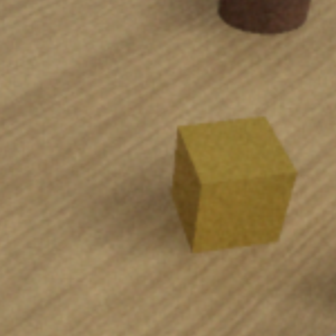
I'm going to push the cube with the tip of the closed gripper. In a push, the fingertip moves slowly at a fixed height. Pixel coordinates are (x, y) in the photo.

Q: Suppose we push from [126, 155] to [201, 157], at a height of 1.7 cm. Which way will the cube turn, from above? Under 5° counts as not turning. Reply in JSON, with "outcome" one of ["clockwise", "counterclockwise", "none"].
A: {"outcome": "clockwise"}
